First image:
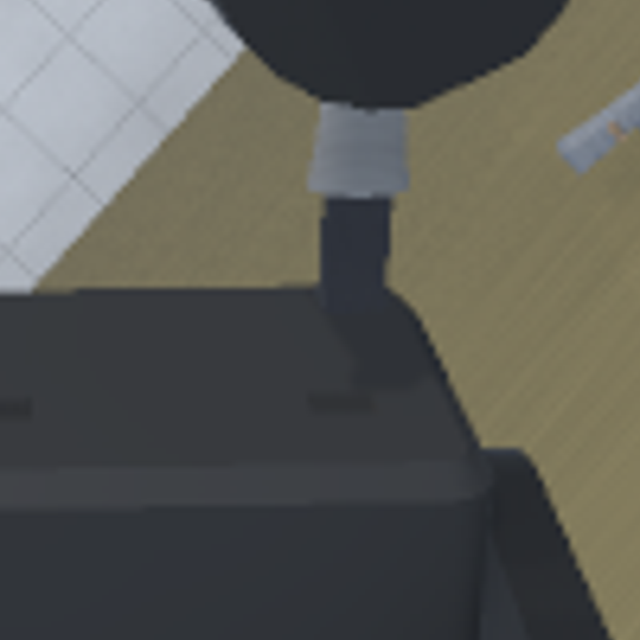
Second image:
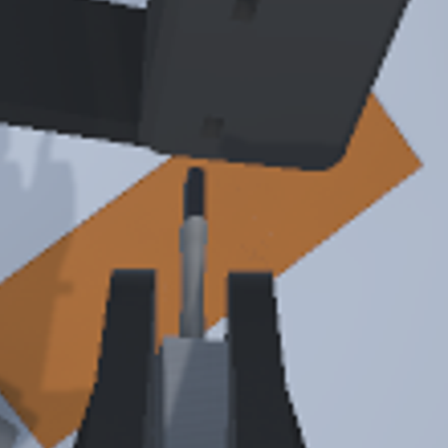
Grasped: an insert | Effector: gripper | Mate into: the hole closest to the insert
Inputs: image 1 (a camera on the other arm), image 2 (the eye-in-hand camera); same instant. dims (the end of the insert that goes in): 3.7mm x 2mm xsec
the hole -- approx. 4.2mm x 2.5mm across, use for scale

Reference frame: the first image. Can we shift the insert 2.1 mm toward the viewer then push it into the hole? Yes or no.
No. That move goes the wrong way. Shift the insert 2.1 mm away from the viewer. Then push it straight in.
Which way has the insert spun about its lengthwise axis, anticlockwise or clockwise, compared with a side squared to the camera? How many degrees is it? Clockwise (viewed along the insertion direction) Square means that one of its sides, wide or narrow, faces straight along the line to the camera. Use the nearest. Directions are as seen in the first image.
Hard to tell from this view: probably between 5.0° clockwise and 43.0° anticlockwise. I'd look again from closer, or from another side.
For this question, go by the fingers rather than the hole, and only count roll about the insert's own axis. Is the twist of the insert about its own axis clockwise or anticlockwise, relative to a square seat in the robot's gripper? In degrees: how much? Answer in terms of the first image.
Hard to tell from this view: probably between 31.0° clockwise and 3.0° anticlockwise. I'd look again from closer, or from another side.
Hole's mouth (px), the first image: (342, 402)
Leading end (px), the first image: (351, 304)
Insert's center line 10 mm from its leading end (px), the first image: (360, 148)
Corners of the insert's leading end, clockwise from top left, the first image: (317, 298), (378, 297), (385, 311), (323, 313)
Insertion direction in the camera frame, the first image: [0.00, 0.93, 0.36]
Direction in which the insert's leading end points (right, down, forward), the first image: [0.00, 0.94, 0.35]
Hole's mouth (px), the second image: (212, 127)
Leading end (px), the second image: (194, 176)
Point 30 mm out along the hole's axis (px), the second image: (209, 350)
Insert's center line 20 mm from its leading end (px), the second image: (191, 328)
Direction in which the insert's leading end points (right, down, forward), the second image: [0.01, -0.73, 0.68]
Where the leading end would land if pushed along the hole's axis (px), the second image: (195, 124)
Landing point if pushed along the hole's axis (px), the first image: (344, 420)
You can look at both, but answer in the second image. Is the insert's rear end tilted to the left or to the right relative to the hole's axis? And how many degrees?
0.3° right
